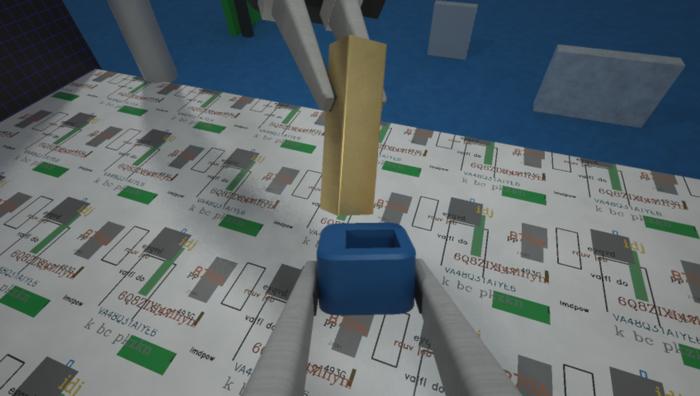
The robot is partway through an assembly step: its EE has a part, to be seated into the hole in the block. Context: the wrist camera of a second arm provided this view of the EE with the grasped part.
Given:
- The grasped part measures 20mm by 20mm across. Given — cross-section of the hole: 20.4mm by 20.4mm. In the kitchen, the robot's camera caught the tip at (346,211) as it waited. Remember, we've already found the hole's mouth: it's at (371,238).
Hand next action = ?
Tilt the part's tail end 4.8° to the left and 6.1° nearer to the camera, pivoting on its tip. Twist it 29.2° clockwise, as seen from its tail end. Move the part 11.0 mm to the right and 32.4 mm nearer to the camera. Then push it straight in.
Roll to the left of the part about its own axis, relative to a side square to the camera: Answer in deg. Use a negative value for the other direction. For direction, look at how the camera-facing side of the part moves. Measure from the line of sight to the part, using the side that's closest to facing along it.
-29.8
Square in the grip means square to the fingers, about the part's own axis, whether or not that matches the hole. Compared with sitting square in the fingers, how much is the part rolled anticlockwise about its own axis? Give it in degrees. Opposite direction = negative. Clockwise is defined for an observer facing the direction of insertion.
3.5
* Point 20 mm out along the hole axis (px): (371,188)
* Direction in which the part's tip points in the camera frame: [-0.07, 0.99, 0.14]
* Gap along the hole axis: 1.8 mm
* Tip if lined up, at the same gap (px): (371,233)
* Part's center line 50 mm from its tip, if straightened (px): (343,105)
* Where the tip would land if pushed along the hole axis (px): (346,214)
